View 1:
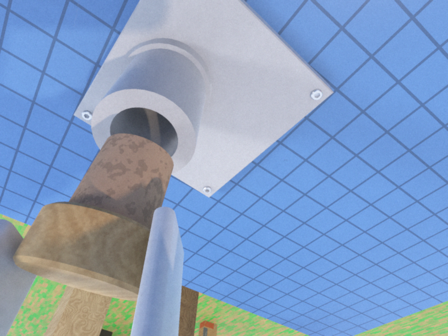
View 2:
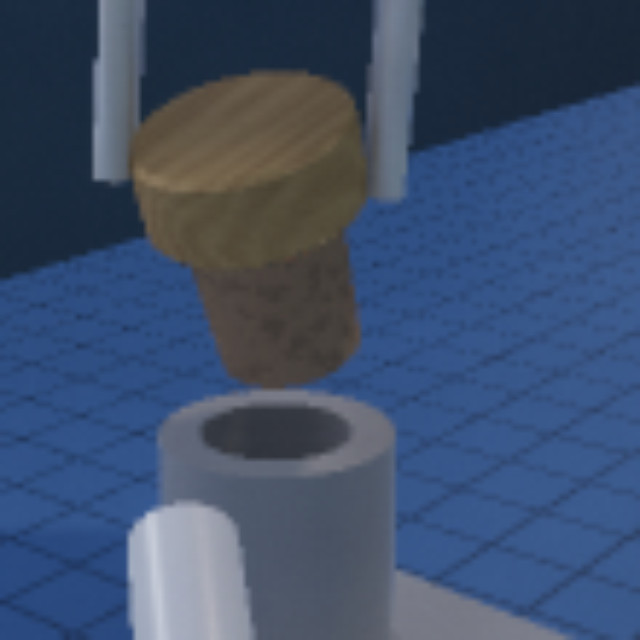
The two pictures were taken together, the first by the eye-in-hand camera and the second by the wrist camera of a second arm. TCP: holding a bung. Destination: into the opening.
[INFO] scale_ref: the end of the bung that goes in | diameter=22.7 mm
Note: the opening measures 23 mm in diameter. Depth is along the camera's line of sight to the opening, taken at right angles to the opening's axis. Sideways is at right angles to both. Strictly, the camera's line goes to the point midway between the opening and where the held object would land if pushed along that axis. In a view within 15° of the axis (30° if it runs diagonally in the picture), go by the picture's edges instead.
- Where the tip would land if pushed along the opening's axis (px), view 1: (150, 133)
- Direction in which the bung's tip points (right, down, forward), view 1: [0.20, -0.82, 0.53]
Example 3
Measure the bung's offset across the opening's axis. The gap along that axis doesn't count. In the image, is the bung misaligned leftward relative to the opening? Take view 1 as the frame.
No
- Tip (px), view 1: (139, 156)
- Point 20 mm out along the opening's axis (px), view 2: (273, 303)
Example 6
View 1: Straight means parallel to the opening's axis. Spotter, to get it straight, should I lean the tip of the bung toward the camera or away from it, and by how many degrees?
Away from the camera, 20°
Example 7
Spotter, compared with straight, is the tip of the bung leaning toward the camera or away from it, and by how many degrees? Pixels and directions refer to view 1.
Toward the camera, 20°
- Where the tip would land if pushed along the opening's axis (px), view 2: (291, 426)
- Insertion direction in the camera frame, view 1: [0.04, -0.64, 0.77]
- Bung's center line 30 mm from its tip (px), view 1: (96, 253)
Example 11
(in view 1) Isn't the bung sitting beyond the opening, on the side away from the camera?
No
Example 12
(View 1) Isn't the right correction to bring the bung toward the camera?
No
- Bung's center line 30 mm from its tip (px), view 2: (249, 171)
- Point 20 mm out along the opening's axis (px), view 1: (126, 176)
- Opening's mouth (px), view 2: (275, 430)
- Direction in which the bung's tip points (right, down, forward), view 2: [0.24, 0.80, 0.54]
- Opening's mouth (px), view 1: (144, 137)
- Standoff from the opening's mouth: 13 mm
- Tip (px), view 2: (290, 345)
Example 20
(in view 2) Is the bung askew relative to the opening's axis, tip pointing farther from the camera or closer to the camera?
Farther
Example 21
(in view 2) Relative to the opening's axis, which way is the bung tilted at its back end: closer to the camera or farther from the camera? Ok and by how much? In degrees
Closer, 17 deg
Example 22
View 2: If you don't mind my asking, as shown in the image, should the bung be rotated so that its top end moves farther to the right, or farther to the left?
Its top end should move 10° farther to the right.
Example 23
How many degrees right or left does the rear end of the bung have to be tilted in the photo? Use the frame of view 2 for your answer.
10° right.
